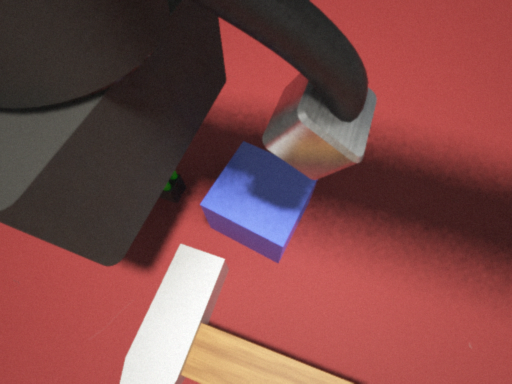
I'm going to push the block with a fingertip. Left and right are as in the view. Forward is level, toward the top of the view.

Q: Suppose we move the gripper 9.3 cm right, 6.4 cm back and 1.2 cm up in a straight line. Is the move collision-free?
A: No.
